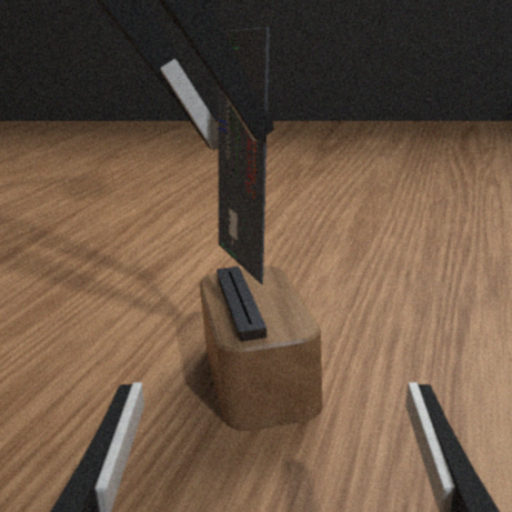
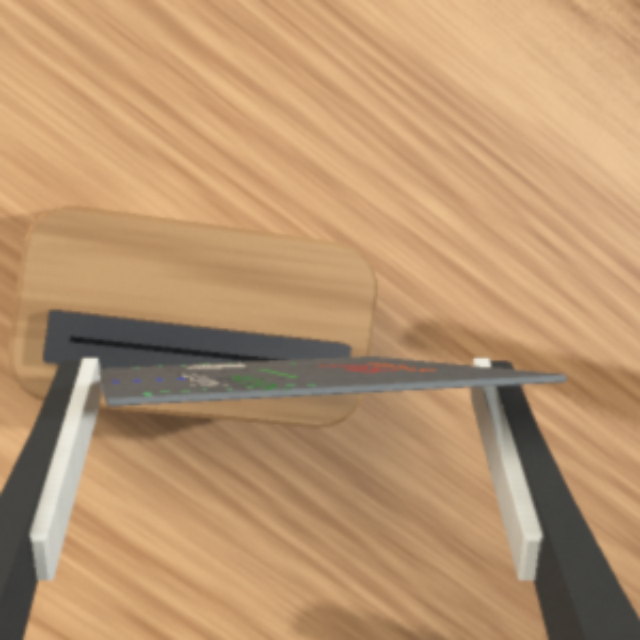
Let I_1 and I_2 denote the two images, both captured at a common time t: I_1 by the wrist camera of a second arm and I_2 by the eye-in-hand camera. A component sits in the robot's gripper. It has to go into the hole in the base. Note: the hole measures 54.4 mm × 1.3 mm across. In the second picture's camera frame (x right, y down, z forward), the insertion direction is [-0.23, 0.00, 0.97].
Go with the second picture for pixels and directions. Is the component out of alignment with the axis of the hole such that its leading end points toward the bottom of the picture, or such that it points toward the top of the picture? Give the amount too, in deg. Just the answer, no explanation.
down, 6°
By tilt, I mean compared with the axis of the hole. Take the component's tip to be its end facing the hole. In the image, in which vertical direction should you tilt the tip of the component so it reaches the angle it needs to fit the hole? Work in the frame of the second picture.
Up
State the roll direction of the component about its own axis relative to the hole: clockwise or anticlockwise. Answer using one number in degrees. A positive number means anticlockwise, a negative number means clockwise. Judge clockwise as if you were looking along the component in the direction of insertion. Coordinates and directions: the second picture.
9
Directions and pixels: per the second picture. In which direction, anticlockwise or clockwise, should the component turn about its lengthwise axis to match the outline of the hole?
clockwise
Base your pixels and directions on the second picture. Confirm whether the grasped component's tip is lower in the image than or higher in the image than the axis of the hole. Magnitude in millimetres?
lower, 0.3 mm
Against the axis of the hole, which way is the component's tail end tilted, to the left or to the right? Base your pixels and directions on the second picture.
left
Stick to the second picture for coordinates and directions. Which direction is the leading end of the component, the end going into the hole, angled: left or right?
right
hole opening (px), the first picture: [239, 295]
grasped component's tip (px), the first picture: [238, 263]
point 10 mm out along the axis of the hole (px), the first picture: [237, 273]
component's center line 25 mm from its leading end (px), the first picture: [239, 201]
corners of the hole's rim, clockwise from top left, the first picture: [228, 272], [230, 271], [252, 322], [248, 323]
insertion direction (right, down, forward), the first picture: [0.05, 0.90, 0.42]
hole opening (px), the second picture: [202, 353]
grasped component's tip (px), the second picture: [238, 364]
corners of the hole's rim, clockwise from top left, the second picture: [75, 336], [323, 364], [322, 369], [74, 342]
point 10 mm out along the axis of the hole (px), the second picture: [210, 360]
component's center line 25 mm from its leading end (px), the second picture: [259, 369]
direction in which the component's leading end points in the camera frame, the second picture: [-0.19, 0.10, 0.98]
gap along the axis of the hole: 16.1 mm
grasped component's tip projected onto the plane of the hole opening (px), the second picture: [223, 354]
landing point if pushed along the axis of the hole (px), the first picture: [241, 299]
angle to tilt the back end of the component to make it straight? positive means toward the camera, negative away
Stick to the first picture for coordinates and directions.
+4°
